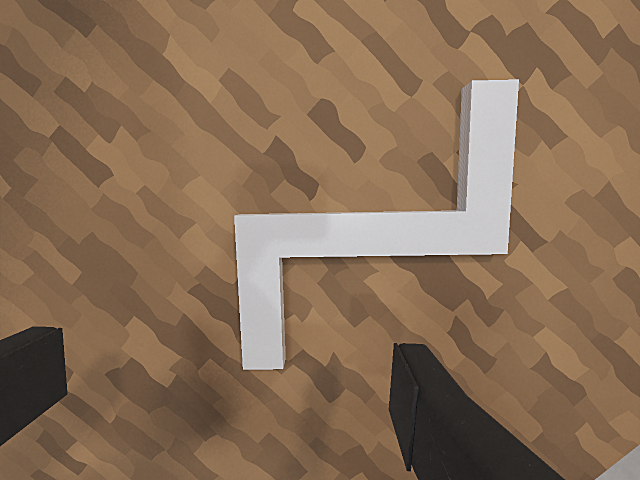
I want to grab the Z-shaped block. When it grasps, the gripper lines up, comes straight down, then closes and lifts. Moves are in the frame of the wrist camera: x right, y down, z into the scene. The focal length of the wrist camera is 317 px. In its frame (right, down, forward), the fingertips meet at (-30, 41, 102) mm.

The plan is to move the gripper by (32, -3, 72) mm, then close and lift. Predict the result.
It's held firmly, and lifts cleanly.

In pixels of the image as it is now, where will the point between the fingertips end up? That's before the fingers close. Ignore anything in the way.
(323, 310)
